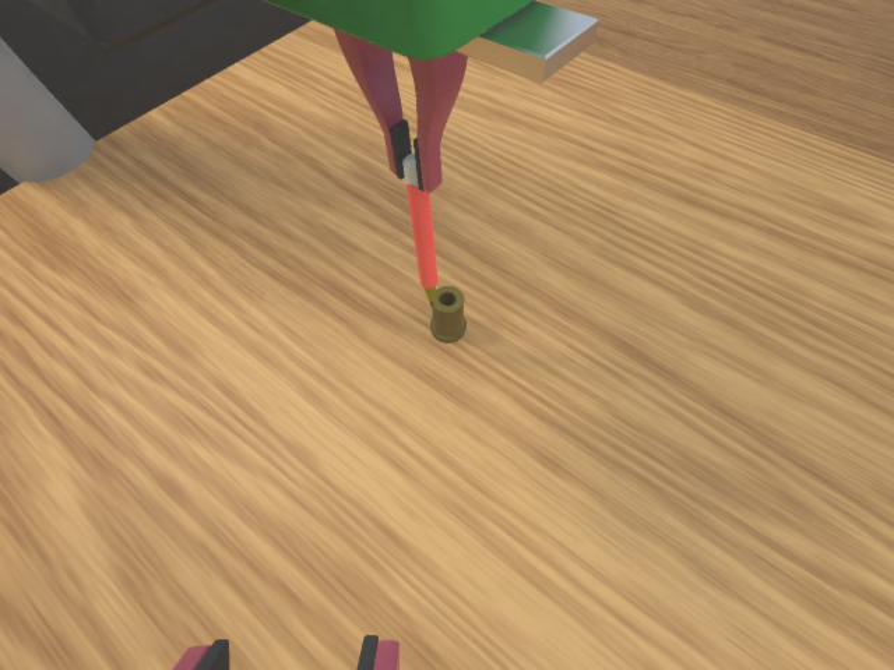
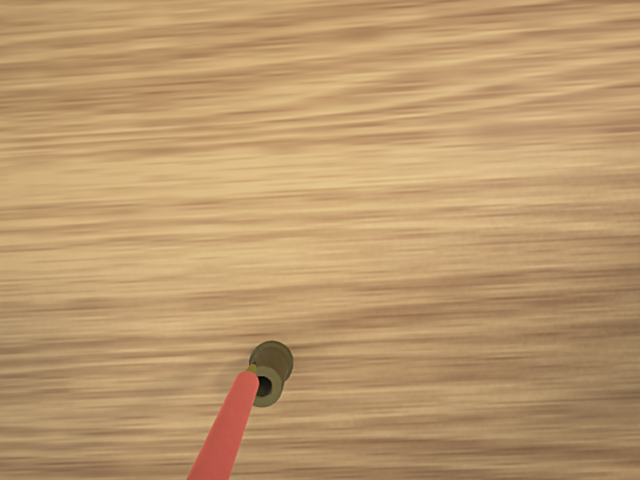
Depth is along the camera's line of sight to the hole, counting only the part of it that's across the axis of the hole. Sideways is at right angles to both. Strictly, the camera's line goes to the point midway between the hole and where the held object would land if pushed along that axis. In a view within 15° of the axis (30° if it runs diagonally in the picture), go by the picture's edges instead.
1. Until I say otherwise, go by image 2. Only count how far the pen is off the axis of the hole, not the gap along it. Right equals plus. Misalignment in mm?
-7.2 mm

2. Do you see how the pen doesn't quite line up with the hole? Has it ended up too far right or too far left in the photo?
It's ended up too far left.

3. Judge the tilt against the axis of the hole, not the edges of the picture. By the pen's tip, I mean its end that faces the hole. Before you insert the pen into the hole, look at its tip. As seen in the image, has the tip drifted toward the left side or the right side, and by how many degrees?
The left side, 3 degrees

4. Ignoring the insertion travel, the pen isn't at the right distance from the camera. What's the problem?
It's too close to the camera.

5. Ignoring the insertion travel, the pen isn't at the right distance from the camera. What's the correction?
Move it farther from the camera.
